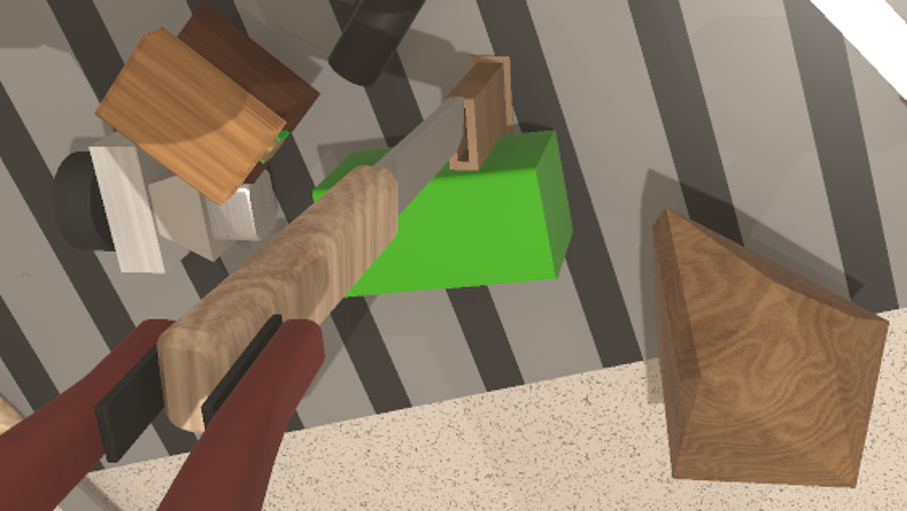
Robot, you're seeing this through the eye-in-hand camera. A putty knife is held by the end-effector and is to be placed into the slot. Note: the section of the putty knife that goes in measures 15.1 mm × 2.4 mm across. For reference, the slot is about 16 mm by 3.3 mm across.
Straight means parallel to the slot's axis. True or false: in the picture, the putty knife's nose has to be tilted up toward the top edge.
True

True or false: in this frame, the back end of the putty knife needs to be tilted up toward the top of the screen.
False

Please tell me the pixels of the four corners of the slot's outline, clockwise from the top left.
(453, 107), (465, 107), (469, 161), (457, 161)

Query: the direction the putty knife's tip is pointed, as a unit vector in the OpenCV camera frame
[0.12, -0.36, 0.93]

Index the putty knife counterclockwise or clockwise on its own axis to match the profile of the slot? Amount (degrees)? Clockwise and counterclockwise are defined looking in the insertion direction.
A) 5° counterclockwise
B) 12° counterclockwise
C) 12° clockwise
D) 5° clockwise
A

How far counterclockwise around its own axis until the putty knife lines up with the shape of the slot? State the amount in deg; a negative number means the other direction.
5

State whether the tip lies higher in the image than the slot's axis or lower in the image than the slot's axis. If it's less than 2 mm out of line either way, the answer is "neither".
Higher

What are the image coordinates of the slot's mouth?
(461, 135)

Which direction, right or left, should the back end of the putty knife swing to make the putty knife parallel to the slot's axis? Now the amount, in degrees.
Right, 2°

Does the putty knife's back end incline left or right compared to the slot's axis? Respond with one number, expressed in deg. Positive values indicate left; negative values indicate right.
2

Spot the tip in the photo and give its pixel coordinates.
(461, 116)

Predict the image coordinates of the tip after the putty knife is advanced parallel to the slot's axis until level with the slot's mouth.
(461, 116)

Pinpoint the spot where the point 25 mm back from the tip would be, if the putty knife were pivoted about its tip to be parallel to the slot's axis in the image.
(437, 146)

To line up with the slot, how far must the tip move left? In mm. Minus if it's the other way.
0.5

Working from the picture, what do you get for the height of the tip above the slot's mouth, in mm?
0.3 mm
